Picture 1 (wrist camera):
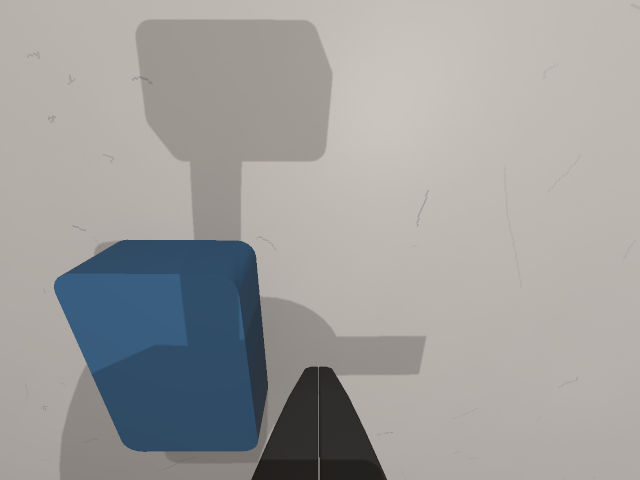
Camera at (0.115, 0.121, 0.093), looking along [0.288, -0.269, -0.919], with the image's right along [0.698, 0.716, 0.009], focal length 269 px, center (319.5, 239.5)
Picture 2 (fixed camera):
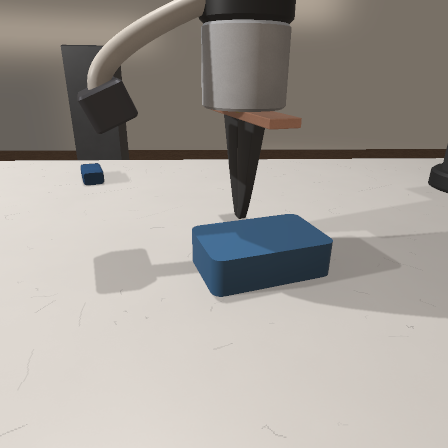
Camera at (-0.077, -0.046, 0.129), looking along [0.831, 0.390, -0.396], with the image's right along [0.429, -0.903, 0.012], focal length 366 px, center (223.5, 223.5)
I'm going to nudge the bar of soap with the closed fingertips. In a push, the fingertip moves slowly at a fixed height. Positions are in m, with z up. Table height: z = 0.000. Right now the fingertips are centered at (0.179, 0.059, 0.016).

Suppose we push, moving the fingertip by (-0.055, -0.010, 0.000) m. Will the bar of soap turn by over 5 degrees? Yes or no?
Yes

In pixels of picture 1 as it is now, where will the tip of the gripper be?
(186, 304)

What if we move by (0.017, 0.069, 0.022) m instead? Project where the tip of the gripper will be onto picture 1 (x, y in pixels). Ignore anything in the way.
(548, 338)
